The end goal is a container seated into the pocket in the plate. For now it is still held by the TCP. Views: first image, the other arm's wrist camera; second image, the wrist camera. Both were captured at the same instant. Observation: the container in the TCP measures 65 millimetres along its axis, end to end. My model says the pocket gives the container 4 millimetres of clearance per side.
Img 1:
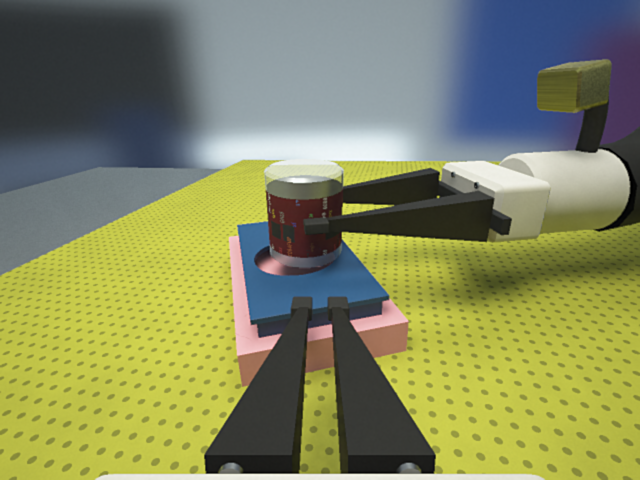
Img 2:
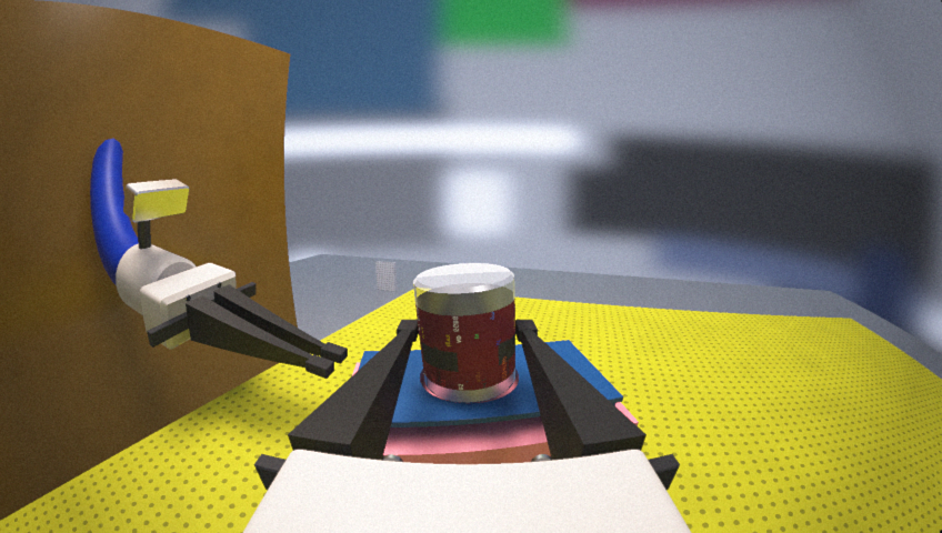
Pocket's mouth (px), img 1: (295, 255)
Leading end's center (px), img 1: (305, 251)
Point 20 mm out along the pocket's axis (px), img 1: (293, 231)
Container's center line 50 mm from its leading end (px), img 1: (304, 188)
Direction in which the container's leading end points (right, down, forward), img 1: [0.00, 0.89, 0.45]
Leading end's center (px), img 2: (470, 378)
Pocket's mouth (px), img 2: (469, 375)
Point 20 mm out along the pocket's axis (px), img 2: (469, 346)
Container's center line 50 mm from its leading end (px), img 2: (465, 300)
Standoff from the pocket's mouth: 3 mm
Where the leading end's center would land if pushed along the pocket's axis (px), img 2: (470, 382)
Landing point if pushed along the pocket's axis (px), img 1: (306, 254)
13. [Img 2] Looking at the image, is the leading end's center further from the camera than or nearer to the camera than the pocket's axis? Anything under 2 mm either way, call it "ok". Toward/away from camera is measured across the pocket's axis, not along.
Nearer
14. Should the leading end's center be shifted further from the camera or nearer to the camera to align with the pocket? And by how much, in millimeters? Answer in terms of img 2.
Further, 8 mm
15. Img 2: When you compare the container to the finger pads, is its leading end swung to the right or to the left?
Right
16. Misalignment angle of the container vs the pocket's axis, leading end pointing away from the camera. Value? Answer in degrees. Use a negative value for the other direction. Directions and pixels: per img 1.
3
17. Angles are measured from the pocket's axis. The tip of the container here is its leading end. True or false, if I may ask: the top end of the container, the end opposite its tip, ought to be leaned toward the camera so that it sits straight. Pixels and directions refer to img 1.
False
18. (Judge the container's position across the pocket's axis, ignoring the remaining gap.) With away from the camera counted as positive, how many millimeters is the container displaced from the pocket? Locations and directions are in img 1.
1 mm
